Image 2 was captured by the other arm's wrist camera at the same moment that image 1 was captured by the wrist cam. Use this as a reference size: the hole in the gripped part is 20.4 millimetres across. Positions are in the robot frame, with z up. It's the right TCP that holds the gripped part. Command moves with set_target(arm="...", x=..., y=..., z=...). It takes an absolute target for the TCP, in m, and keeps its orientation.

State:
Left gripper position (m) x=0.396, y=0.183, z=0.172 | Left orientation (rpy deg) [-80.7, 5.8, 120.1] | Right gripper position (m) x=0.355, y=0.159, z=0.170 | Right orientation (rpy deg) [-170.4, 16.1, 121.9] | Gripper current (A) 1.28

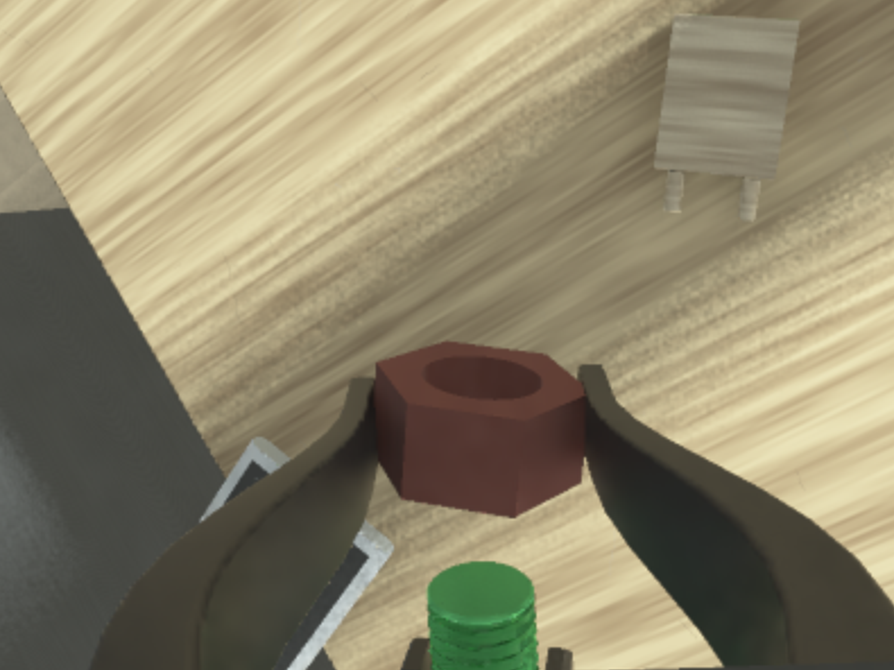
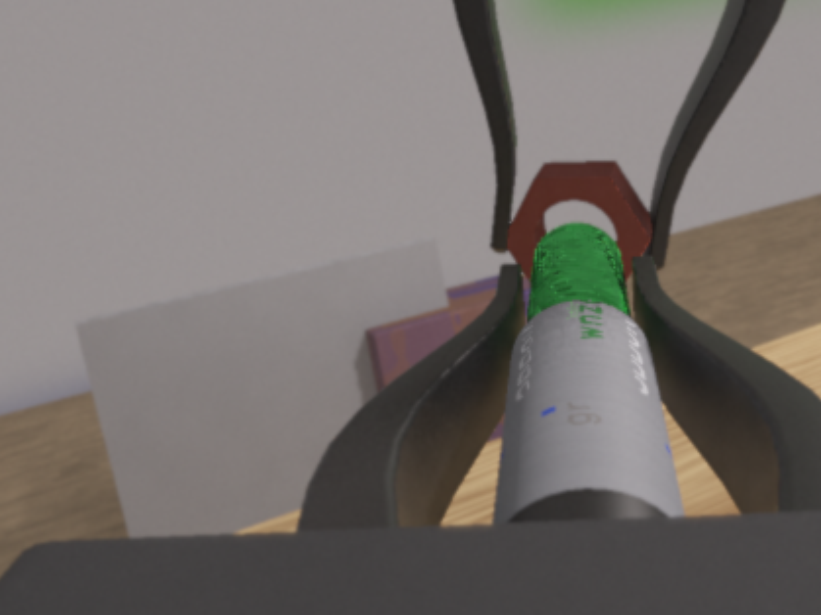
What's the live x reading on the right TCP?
0.355 m
